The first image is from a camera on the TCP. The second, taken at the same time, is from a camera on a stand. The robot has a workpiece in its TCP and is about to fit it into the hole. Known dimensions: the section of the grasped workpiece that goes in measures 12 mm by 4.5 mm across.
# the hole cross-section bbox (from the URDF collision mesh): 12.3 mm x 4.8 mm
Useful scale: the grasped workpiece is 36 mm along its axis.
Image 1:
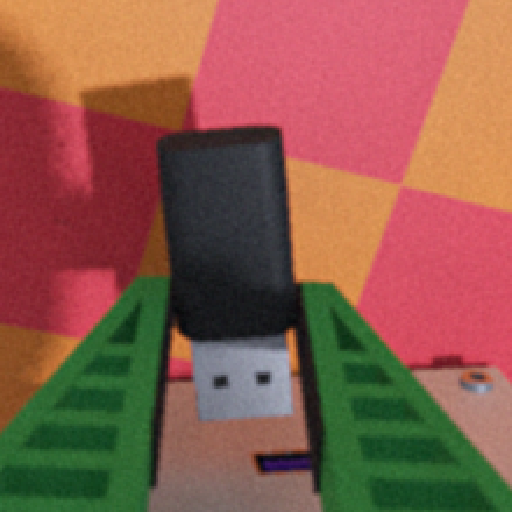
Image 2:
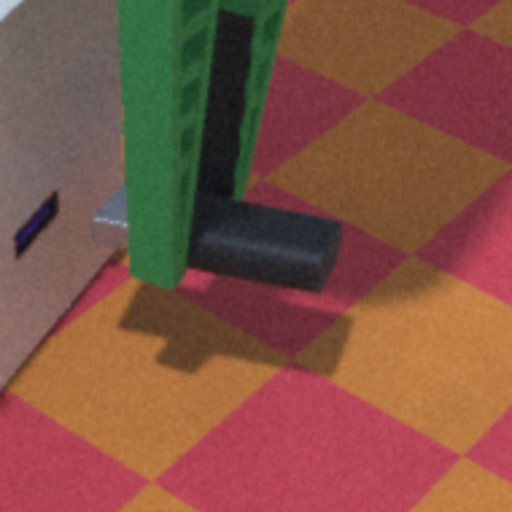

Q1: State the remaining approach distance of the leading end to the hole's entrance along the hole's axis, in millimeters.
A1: 7.7 mm

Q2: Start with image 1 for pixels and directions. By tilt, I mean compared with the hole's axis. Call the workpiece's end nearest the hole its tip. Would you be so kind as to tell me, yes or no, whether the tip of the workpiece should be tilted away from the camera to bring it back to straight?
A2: No

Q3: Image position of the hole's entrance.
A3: (302, 461)

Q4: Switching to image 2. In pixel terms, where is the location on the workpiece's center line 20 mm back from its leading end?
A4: (227, 236)

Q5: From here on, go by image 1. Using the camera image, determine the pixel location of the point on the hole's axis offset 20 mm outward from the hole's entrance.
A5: (313, 323)

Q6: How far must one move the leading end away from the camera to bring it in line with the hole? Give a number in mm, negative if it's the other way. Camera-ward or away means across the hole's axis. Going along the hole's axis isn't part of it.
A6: 1.1

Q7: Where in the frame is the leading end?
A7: (245, 409)

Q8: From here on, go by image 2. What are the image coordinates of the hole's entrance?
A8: (36, 224)

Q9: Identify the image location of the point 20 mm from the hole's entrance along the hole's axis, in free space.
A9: (152, 260)

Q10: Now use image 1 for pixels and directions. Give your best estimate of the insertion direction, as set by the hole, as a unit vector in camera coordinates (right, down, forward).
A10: [-0.03, 0.92, 0.40]

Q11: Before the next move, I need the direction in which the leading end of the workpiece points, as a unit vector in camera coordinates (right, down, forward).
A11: [0.10, 0.90, 0.42]

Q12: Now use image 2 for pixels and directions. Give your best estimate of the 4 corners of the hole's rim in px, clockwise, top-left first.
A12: (56, 189), (57, 213), (16, 259), (14, 235)

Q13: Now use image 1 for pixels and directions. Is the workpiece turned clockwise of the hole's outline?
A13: Yes.

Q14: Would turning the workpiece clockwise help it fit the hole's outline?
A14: No.

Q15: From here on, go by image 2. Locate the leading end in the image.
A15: (105, 212)

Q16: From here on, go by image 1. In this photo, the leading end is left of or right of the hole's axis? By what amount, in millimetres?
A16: 7.7 mm left

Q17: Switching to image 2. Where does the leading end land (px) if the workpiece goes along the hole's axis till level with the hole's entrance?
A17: (62, 199)

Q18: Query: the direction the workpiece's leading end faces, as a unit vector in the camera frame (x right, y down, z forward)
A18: [-0.97, -0.16, 0.17]

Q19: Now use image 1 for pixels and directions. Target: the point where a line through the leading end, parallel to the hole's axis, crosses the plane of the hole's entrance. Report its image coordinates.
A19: (242, 461)

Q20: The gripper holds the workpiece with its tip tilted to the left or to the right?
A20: The tip is tilted to the right.

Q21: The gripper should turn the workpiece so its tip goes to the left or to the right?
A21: So the tip goes to the left.
